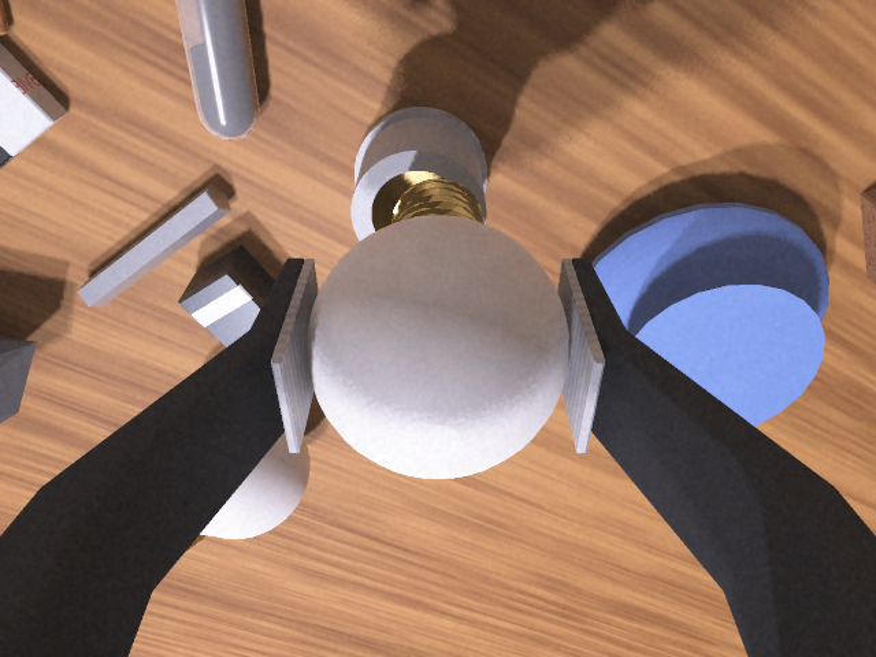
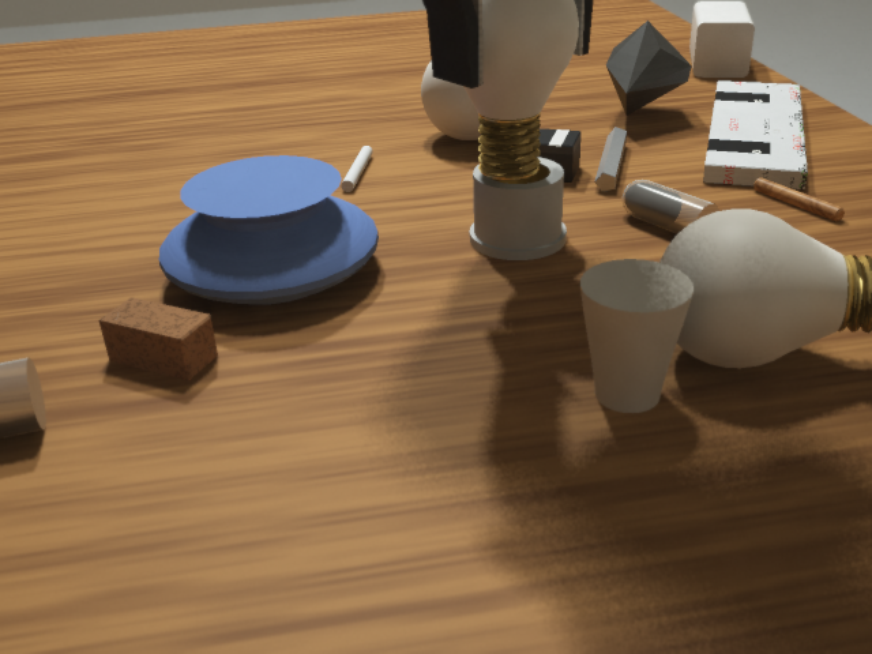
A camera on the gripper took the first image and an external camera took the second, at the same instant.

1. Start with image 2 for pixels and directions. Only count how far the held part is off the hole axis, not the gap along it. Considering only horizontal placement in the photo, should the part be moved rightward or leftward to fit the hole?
It should be moved rightward.

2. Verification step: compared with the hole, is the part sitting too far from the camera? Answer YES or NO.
NO
